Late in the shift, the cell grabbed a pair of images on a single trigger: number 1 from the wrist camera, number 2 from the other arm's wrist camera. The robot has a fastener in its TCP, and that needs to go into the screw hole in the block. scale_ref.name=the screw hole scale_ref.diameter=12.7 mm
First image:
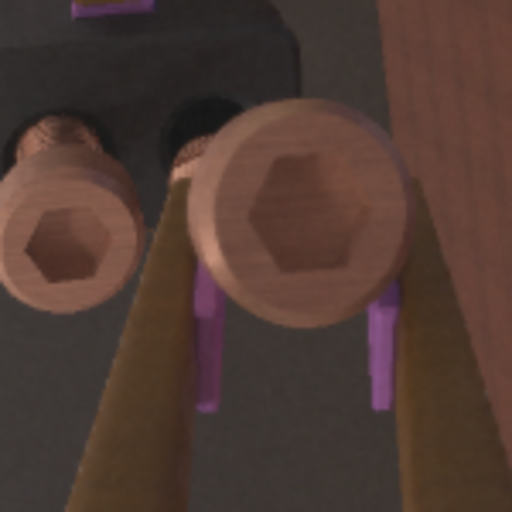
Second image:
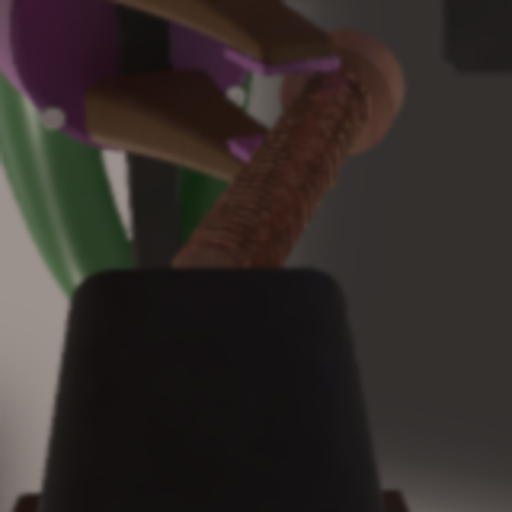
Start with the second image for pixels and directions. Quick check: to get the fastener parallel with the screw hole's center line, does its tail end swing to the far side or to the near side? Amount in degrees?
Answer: 0°

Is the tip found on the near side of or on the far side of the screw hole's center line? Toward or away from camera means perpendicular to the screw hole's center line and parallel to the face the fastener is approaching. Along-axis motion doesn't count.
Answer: Far side

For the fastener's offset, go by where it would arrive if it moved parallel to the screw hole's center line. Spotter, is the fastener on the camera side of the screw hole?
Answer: No
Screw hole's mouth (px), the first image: (214, 144)
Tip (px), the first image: (214, 181)
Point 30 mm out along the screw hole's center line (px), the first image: (249, 230)
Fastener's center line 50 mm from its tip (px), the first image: (275, 200)
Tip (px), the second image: (213, 289)
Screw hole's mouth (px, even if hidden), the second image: (186, 368)
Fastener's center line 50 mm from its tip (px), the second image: (319, 126)
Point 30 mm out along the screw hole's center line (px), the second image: (187, 231)
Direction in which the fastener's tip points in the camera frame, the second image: [-0.30, 0.42, -0.86]
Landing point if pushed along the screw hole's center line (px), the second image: (215, 390)
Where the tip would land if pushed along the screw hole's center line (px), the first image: (193, 125)
